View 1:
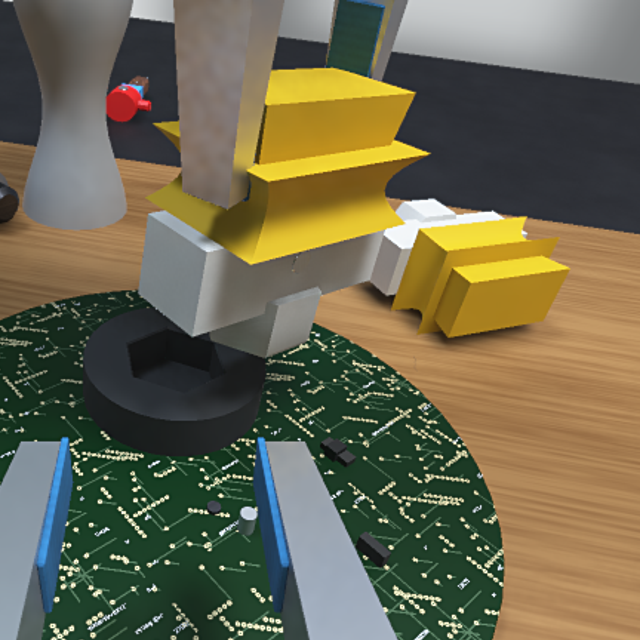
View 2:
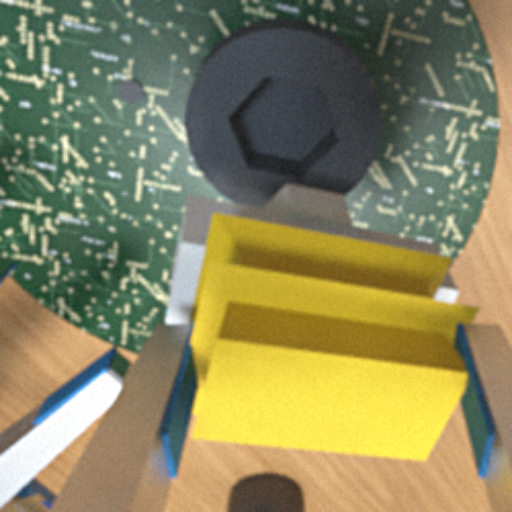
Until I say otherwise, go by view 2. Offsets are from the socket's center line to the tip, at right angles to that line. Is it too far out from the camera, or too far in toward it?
Too far out from the camera, 19.1 mm.
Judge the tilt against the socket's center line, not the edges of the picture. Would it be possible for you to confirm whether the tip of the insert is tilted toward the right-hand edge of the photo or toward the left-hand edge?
It is tilted toward the left-hand edge.
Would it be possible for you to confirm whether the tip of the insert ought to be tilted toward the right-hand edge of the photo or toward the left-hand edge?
It ought to be tilted toward the right-hand edge.
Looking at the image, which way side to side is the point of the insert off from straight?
Left
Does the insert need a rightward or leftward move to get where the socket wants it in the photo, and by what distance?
Leftward, 4.1 mm
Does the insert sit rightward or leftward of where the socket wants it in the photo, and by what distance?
Rightward, 4.1 mm
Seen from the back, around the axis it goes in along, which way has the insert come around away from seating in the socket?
Clockwise
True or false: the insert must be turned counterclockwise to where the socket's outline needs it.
True
